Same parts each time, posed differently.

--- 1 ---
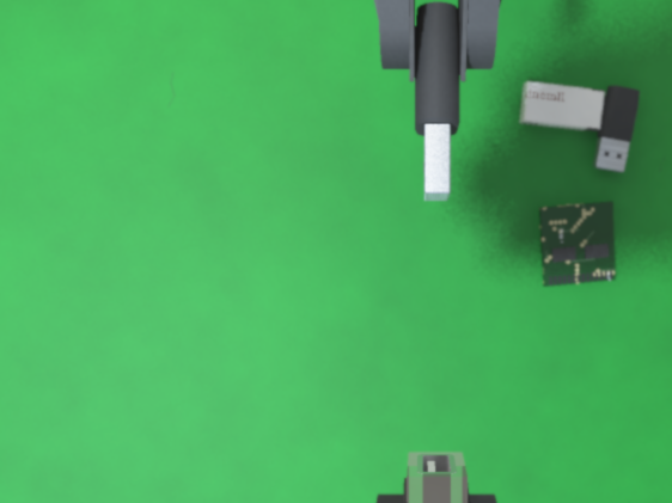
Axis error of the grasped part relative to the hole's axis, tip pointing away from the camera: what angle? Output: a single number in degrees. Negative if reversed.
0
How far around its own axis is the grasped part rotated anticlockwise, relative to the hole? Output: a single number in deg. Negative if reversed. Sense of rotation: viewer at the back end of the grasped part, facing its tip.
0
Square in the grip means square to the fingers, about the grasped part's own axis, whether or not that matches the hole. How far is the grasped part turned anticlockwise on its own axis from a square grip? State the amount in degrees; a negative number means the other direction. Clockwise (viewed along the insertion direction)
0
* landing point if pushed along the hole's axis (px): (436, 463)

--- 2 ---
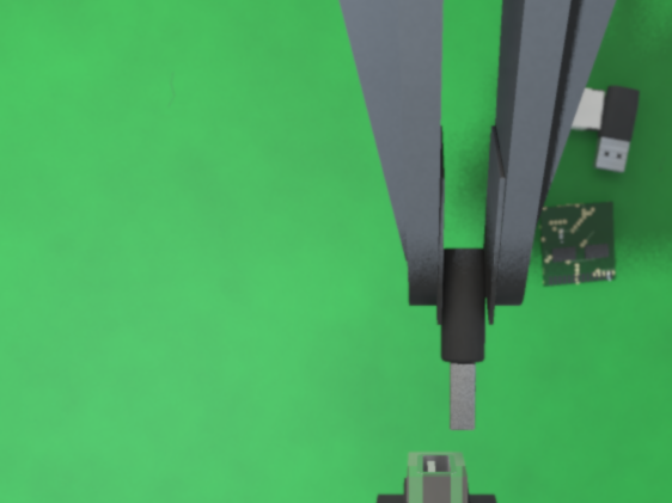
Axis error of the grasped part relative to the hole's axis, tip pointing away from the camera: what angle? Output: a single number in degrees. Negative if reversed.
0
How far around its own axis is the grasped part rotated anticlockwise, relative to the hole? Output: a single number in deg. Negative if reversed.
-4
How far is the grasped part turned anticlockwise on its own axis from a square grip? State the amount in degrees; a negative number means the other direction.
-4
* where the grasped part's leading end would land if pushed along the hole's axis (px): (462, 465)

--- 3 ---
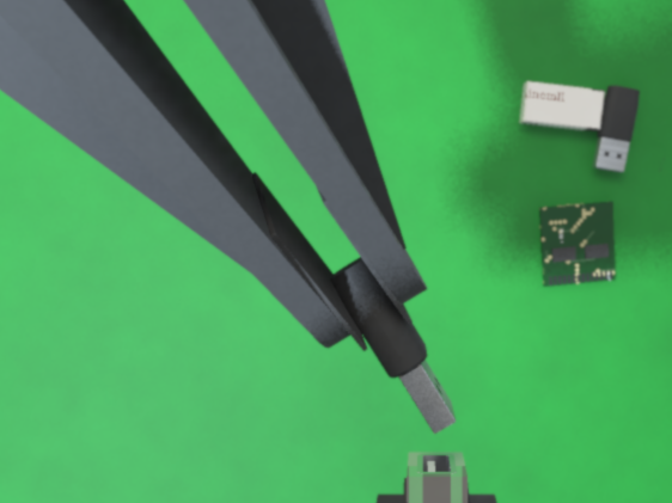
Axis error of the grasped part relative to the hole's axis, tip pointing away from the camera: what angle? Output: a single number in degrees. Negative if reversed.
9
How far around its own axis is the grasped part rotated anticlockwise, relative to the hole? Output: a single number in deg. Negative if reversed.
0
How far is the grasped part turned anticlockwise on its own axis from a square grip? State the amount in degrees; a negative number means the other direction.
0
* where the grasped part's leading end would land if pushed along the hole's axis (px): (443, 469)

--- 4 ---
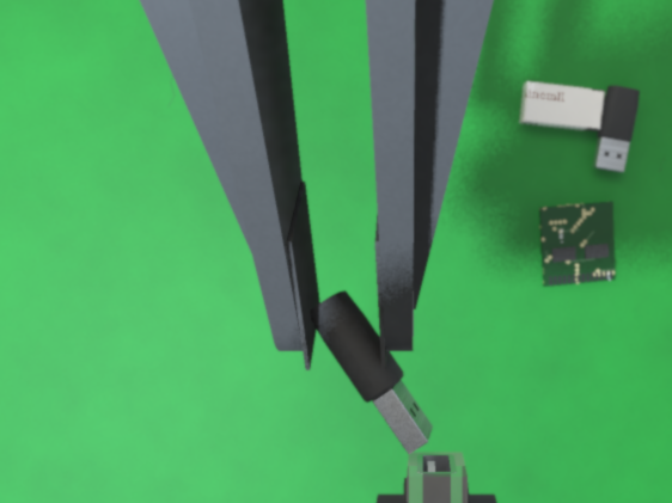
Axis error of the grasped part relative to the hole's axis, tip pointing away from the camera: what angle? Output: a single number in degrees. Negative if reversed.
-1
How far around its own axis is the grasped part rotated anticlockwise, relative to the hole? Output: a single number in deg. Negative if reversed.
-6
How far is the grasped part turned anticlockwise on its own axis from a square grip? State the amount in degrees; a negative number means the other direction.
-7
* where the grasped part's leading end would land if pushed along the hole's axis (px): (421, 459)
